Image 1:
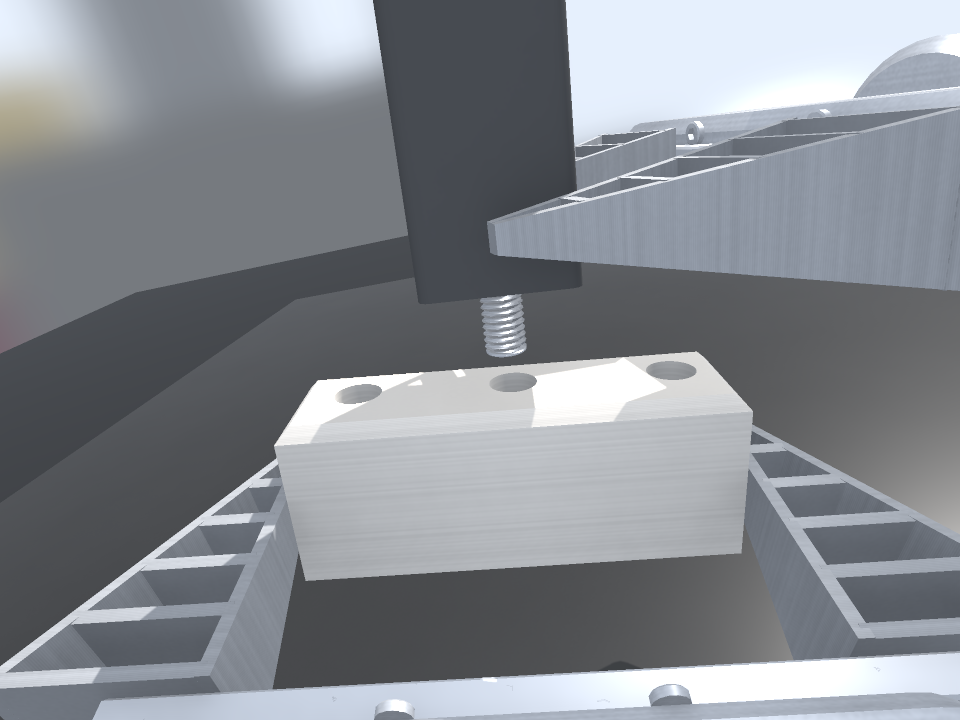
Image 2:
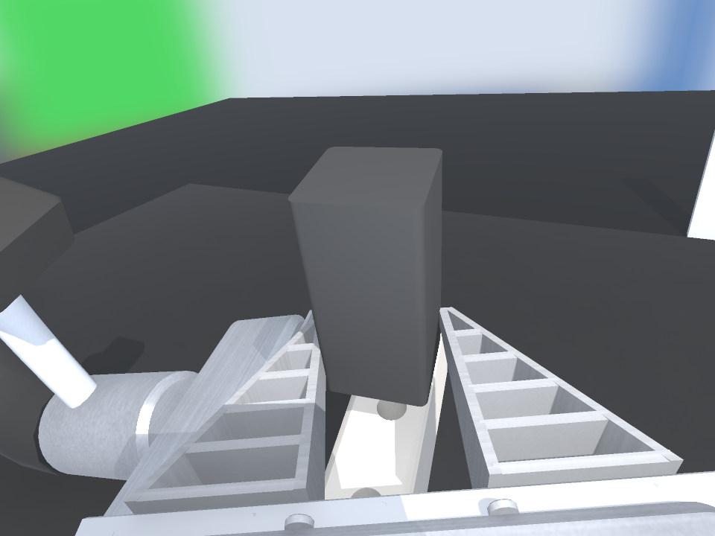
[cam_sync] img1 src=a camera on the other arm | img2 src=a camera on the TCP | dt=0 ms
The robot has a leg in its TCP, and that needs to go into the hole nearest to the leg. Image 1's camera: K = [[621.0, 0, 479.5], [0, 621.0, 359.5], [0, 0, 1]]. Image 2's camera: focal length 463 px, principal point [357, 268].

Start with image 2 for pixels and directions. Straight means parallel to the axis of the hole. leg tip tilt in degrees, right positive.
-2

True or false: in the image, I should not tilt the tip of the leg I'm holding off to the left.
True

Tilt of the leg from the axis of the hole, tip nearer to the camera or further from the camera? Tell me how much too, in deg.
Nearer, 1 deg

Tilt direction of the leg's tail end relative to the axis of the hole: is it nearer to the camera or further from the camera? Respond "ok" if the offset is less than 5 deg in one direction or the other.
ok
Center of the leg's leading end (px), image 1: [506, 350]
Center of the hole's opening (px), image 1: [513, 382]
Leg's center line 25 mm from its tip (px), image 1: [492, 217]
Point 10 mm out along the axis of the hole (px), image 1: [509, 333]
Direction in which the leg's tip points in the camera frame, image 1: [0.11, 0.94, 0.34]
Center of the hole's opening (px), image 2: [391, 407]
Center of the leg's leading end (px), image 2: [389, 391]
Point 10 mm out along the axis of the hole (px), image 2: [388, 387]
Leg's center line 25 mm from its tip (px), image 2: [384, 332]
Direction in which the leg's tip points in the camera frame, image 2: [0.10, 0.80, 0.60]
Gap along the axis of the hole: 7 mm
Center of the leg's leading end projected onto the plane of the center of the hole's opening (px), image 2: [391, 404]
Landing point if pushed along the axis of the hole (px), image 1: [508, 382]
